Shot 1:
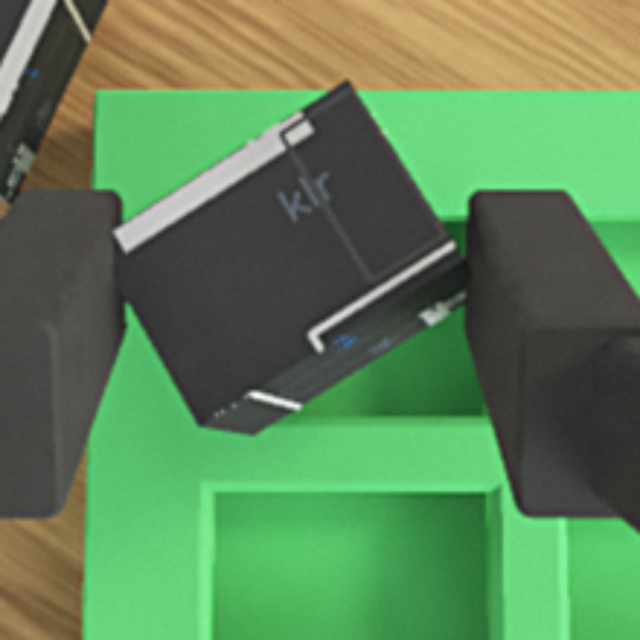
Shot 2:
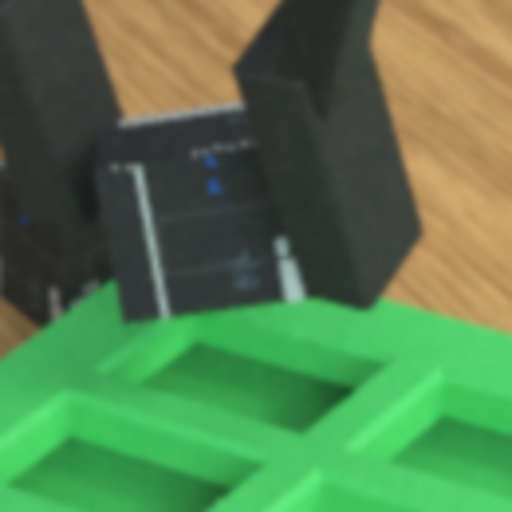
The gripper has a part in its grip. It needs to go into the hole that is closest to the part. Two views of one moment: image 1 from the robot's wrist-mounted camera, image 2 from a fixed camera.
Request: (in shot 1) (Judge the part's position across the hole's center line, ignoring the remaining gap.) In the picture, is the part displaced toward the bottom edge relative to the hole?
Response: No
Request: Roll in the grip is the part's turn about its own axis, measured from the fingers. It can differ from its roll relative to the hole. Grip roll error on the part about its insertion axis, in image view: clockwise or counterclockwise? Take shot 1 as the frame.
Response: counterclockwise
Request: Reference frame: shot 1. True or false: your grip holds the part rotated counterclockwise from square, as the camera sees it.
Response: True
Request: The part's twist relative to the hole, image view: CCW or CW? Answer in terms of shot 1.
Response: CCW
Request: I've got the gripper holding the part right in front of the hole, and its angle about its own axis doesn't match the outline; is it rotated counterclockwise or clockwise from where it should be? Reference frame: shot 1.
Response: It's rotated 31.2° counterclockwise from where it should be.
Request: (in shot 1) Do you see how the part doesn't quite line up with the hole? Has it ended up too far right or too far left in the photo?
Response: It's ended up too far left.
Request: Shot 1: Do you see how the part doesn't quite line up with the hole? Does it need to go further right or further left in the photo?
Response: It needs to go further right.
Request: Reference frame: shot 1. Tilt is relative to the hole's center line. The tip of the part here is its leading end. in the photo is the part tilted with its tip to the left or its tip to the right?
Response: right
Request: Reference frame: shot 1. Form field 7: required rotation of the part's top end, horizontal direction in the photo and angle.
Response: Right, 11.2°
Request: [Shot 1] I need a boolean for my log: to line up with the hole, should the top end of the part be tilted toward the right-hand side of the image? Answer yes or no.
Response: yes
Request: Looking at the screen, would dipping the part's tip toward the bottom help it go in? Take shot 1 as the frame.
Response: No
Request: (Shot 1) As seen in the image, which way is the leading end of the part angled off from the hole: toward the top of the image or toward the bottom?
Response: bottom
